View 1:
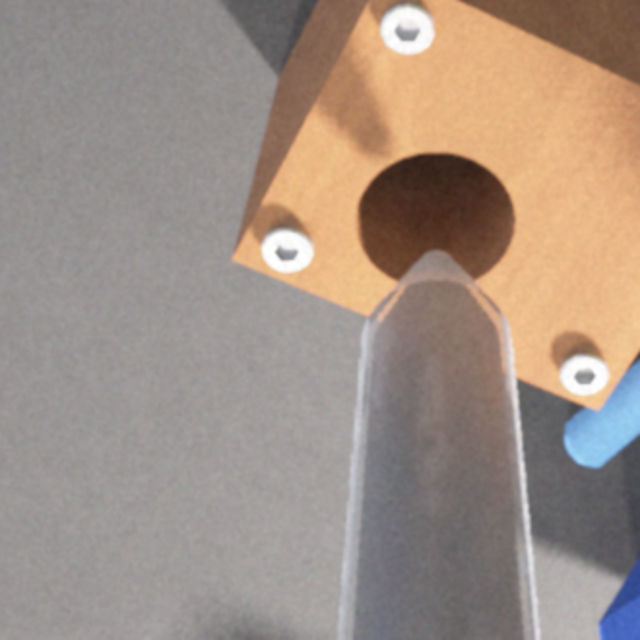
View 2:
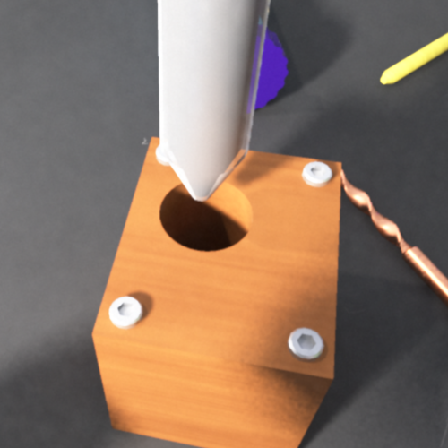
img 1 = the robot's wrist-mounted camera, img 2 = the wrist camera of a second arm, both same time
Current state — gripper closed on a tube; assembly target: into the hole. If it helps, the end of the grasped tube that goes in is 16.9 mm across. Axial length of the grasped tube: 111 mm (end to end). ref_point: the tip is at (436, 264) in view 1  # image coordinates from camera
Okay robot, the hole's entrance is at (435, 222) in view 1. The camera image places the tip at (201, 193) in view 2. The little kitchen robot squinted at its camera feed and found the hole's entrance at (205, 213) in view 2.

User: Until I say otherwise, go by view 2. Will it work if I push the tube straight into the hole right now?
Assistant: Yes. It's lined up and straight, so guide it straight in.
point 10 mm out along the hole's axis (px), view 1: (435, 267)
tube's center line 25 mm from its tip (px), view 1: (437, 403)
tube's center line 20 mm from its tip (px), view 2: (205, 123)
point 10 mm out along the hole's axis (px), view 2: (208, 183)
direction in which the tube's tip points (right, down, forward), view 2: [0.02, 0.61, 0.79]
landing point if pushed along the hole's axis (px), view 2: (200, 214)
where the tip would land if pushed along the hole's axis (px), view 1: (436, 231)
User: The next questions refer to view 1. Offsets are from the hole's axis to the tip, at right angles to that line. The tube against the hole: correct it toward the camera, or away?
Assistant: toward the camera
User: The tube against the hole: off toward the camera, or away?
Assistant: away
